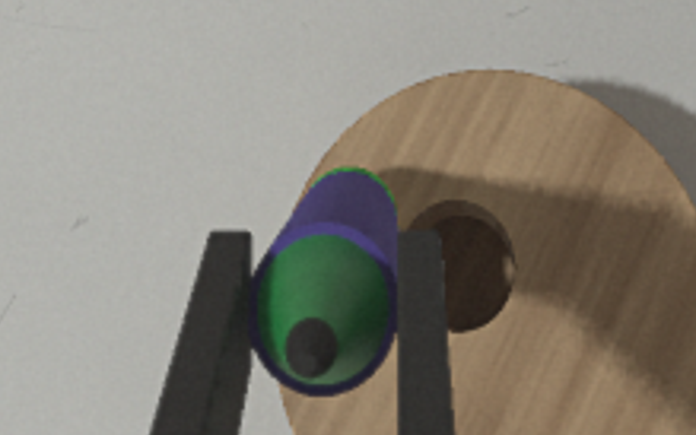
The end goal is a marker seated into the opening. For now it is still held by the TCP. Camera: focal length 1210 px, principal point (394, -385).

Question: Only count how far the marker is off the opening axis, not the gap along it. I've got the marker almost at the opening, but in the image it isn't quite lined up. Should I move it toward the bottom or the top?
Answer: bottom
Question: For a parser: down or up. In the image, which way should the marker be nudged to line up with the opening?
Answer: down
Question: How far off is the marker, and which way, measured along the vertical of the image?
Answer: 6.8 mm toward the top
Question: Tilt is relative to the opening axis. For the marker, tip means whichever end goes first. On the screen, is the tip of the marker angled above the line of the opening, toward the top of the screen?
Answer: Yes
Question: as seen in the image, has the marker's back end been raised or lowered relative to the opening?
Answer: it's been lowered.
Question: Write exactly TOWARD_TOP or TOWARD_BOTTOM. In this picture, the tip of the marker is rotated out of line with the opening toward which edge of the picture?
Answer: TOWARD_TOP
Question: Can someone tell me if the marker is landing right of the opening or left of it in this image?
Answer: It's landing left of it.
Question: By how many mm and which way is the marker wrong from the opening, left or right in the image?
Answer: 18.7 mm left
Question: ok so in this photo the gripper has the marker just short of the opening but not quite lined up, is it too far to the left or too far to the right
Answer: too far to the left
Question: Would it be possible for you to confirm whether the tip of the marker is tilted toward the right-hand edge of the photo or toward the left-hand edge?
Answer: It is tilted toward the left-hand edge.
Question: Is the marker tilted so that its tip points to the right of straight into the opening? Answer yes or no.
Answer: no
